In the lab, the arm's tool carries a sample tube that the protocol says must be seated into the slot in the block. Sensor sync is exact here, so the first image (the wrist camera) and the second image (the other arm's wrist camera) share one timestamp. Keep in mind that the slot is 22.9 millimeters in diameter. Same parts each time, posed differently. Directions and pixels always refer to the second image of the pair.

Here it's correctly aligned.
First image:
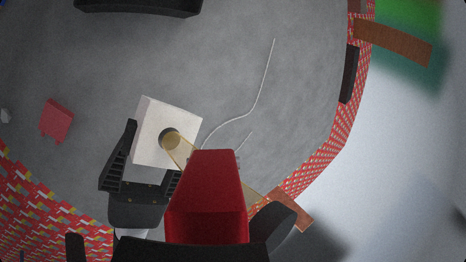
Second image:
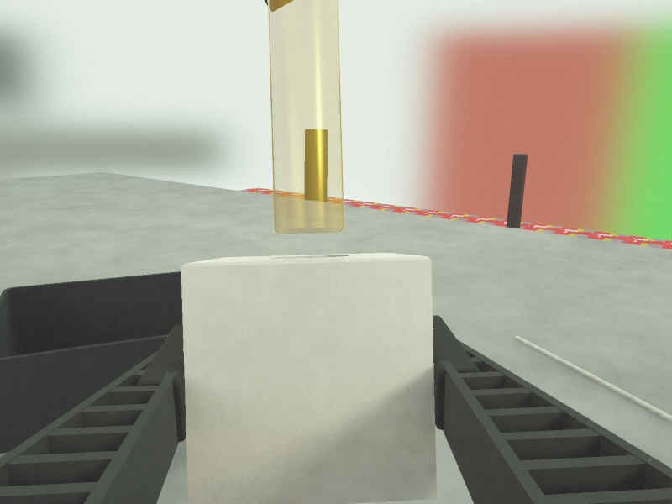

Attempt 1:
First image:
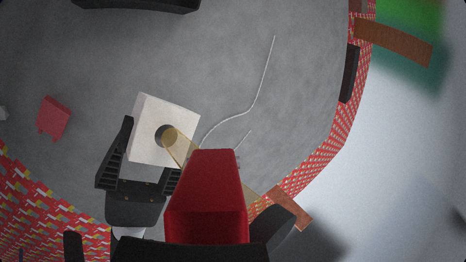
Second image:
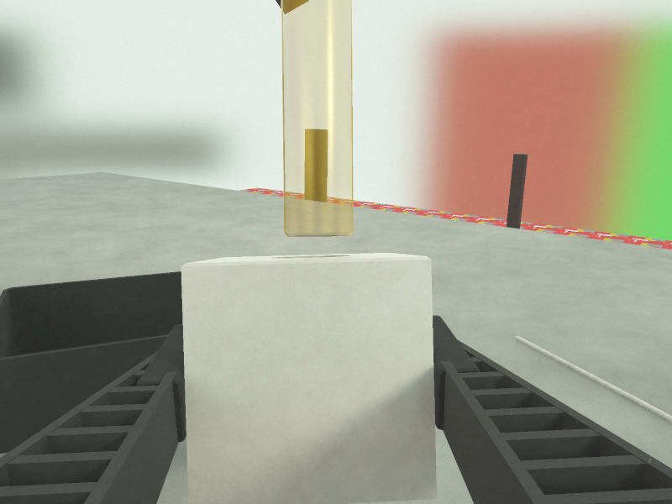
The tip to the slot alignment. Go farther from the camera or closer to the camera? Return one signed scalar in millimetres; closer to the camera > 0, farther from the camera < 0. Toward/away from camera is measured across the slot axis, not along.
1.2

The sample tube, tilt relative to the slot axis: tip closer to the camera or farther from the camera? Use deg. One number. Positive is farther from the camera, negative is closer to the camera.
1.8

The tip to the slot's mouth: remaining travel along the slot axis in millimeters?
5.9 mm

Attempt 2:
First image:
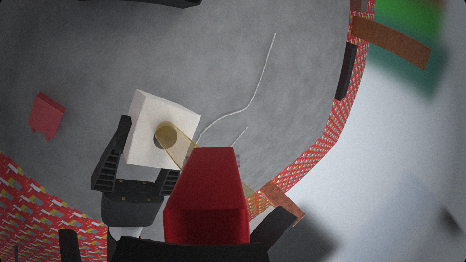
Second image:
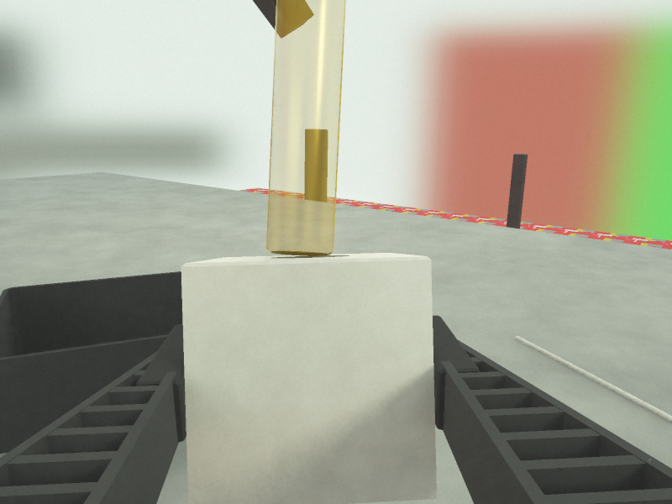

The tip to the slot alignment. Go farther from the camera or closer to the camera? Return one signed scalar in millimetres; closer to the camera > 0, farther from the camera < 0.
5.9

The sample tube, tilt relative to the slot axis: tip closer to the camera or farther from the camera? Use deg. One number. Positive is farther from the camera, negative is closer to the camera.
3.2

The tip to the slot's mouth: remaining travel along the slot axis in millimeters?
1.0 mm

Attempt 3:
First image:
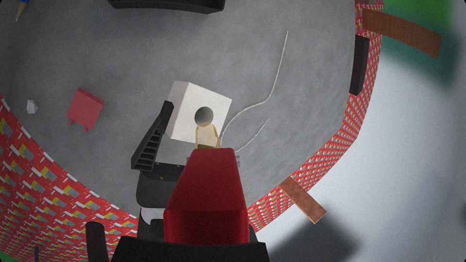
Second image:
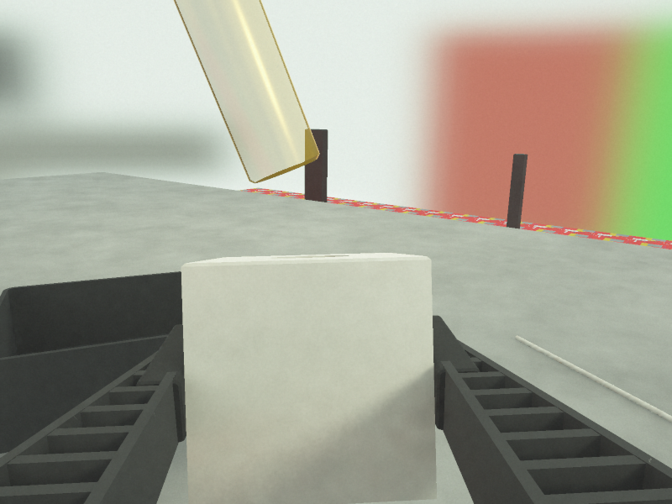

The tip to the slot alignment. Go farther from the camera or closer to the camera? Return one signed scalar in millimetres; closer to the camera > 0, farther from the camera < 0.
-10.7

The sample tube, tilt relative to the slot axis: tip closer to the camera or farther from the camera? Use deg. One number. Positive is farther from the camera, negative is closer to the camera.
12.0

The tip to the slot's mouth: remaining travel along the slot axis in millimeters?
23.3 mm
